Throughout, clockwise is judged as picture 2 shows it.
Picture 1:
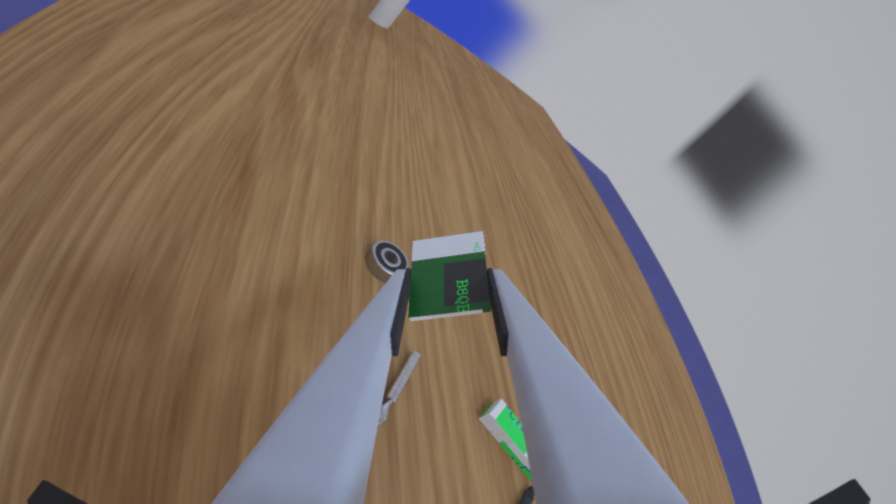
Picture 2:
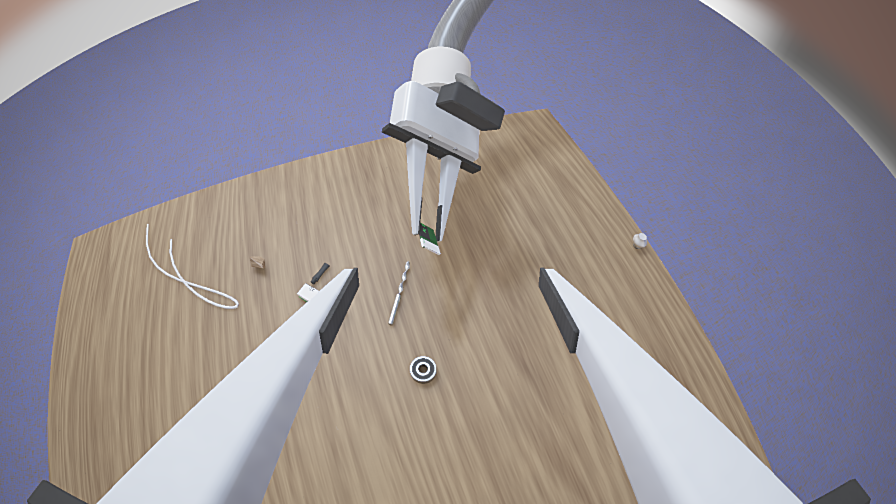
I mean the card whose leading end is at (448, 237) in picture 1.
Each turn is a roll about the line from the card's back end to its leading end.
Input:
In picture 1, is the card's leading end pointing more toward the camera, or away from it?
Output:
away

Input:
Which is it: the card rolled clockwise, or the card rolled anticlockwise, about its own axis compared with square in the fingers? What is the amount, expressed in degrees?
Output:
10° clockwise

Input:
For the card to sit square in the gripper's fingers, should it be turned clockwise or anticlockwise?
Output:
anticlockwise
